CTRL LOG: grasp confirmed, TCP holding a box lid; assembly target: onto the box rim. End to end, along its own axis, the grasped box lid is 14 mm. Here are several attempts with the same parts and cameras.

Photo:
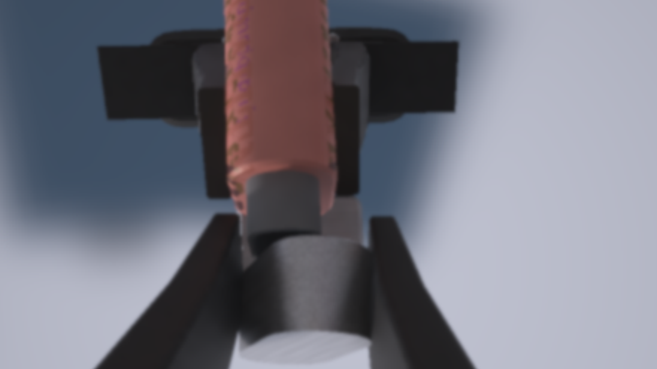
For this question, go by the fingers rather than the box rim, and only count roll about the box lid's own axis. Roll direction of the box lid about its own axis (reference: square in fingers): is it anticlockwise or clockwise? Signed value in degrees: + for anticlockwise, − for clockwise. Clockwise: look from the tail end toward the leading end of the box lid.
-24.4
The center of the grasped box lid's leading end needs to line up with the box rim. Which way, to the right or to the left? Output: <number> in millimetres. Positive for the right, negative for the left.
-2.8
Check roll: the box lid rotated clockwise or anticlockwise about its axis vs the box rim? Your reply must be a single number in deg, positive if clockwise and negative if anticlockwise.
22.3
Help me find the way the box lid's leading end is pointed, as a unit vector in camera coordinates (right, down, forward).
[0.01, -0.95, 0.32]

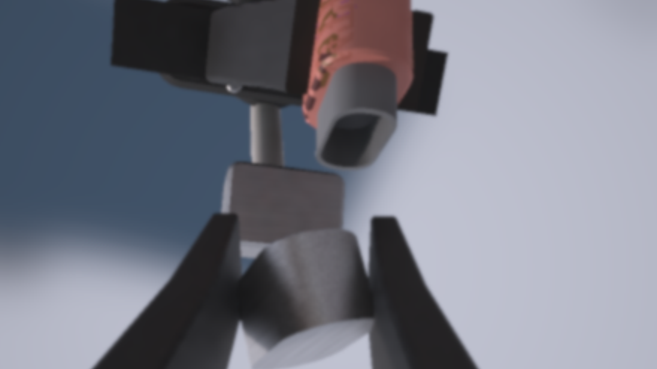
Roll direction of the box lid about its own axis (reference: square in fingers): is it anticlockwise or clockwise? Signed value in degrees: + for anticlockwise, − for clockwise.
-23.5
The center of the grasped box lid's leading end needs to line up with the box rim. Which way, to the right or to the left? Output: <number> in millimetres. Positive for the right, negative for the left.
9.8
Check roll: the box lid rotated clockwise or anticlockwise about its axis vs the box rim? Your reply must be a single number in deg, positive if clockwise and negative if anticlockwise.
10.7
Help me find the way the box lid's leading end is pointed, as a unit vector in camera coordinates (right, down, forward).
[-0.24, -0.92, 0.30]

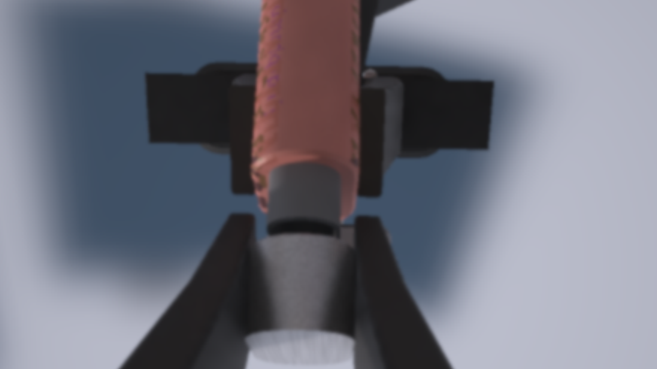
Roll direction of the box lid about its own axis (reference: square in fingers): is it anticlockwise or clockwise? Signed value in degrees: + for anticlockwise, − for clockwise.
0.0
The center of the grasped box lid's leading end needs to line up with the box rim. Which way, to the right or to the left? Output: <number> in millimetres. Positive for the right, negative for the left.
0.0
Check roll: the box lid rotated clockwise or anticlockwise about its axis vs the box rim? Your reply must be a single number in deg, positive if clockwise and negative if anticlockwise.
0.0
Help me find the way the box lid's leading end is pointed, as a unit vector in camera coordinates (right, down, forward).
[0.01, -0.95, 0.32]

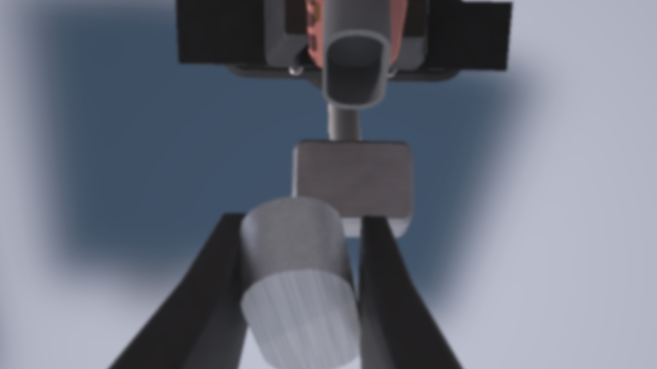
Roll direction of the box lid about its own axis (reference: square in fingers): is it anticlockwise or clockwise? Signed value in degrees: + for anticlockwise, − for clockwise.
9.4
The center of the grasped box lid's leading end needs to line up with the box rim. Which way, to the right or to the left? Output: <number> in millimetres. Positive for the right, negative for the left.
8.7
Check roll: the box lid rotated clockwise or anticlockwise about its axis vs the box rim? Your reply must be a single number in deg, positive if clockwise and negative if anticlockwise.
-8.2
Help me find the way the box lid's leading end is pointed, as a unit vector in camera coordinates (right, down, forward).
[-0.11, -0.77, 0.63]

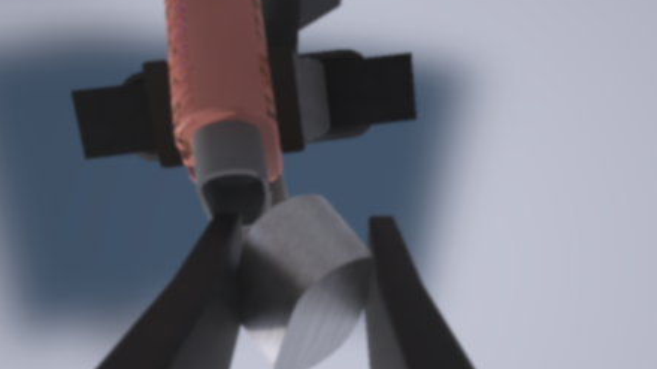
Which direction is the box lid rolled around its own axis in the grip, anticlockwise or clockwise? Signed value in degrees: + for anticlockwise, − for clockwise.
-17.9
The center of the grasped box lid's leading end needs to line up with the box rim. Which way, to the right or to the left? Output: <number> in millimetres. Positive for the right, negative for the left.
-5.5
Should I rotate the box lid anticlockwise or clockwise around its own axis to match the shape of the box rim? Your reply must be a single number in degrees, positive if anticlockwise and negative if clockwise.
23.3
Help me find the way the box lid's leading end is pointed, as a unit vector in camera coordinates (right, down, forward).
[-0.57, -0.69, 0.44]

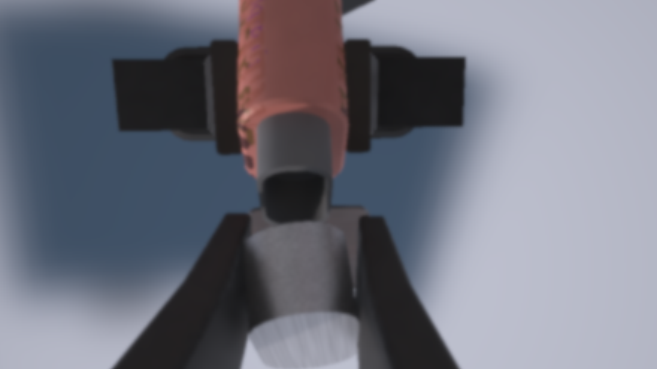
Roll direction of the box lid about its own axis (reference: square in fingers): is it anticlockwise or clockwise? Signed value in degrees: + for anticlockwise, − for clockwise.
3.5
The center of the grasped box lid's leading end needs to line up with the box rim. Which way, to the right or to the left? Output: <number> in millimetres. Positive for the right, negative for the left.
-0.1
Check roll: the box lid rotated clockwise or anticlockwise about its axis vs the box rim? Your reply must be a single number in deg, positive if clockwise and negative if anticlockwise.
-4.7
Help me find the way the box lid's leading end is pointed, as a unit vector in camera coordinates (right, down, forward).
[-0.14, -0.90, 0.41]
